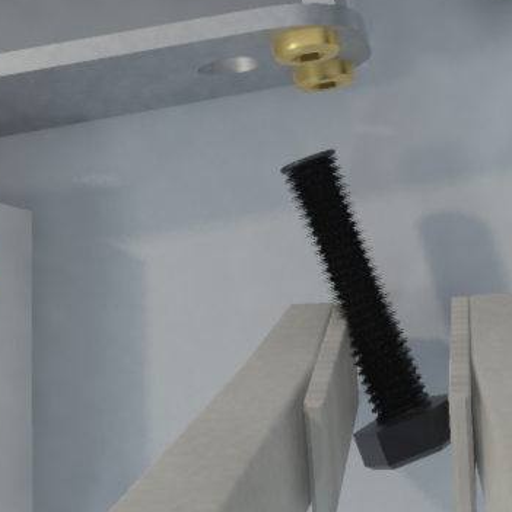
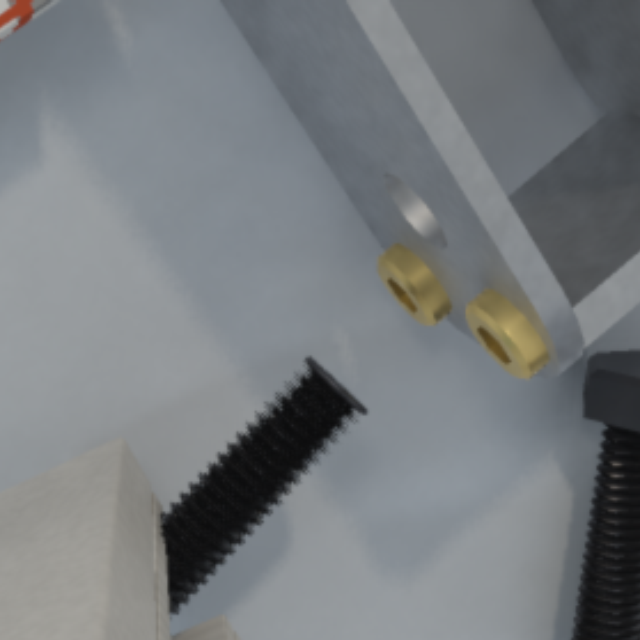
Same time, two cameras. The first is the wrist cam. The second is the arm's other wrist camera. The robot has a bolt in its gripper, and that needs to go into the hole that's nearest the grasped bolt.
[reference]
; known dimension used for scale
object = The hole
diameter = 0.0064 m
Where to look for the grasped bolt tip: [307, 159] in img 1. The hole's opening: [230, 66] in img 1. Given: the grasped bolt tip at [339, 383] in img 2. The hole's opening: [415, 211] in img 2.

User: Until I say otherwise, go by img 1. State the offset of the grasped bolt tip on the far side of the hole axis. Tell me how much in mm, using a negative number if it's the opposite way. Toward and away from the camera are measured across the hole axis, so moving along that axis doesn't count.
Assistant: -1.2
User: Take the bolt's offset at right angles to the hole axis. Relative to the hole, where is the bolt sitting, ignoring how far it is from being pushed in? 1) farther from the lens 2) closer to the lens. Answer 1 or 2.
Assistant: 2
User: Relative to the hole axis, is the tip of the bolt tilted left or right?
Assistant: left
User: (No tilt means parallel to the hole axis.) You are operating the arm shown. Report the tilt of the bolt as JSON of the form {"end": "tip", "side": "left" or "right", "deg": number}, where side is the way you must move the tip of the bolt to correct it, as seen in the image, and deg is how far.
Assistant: {"end": "tip", "side": "right", "deg": 11}
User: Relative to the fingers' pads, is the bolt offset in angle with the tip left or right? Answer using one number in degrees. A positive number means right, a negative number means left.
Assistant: -18
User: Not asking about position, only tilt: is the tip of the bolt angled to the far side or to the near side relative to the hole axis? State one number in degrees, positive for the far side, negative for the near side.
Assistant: -4
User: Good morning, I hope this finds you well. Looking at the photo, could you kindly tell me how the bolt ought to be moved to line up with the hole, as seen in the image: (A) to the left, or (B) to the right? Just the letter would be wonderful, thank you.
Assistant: A
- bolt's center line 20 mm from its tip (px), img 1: [379, 348]
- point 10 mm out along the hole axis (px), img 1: [245, 163]
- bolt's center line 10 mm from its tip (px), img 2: [239, 489]
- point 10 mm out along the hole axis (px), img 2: [300, 309]
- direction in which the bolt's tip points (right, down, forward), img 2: [0.66, -0.71, -0.23]
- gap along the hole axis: 10.8 mm
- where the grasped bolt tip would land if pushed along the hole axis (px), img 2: [460, 280]
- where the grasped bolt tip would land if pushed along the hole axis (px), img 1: [290, 54]
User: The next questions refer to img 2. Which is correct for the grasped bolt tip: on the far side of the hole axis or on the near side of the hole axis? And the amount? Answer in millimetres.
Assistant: 2.5 mm to the far side
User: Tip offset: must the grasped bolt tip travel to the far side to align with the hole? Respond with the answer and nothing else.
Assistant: no
